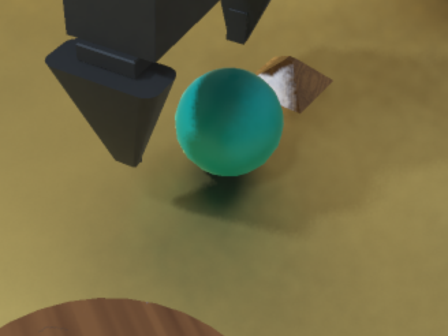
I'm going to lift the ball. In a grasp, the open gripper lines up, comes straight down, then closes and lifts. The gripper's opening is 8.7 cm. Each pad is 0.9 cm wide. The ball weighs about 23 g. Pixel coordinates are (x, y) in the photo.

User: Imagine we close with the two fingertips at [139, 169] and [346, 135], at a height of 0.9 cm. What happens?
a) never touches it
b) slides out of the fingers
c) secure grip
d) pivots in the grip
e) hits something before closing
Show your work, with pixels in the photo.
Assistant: Way in: clear.
The fingers overlap it by 3.3 cm from their tips.
Width at the pads: 4.1 cm
Once gripped, the pads press on it about 10° from head-on.
Weight: about 23 g
Center of mass: [228, 122], 0.6 cm horizontally from the middle of where it's gripped
The pads can hold that.
Answer: c
